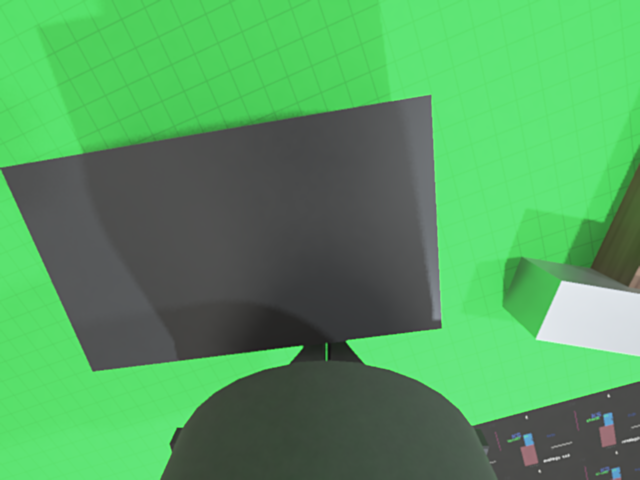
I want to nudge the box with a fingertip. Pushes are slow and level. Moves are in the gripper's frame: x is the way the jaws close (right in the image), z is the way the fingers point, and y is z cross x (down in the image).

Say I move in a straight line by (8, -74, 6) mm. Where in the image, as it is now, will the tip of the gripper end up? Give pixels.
(346, 165)

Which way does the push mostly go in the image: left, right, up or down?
up

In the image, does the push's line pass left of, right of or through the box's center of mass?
Right of it

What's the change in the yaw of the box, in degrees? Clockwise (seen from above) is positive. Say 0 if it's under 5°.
-44

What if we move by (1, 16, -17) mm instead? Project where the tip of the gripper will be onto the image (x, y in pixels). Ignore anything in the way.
(328, 402)

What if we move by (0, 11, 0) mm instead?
(326, 361)

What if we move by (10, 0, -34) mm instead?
(355, 409)

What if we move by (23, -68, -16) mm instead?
(402, 197)

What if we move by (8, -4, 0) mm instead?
(344, 333)

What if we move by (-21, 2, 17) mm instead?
(282, 321)
